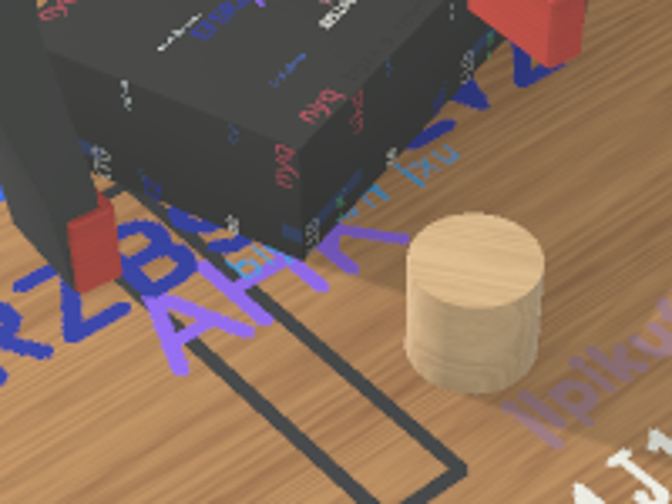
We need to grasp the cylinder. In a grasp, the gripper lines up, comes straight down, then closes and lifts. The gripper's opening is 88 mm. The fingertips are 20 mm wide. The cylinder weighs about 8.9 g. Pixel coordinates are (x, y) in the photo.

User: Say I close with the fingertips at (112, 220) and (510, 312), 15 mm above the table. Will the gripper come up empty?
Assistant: Yes.
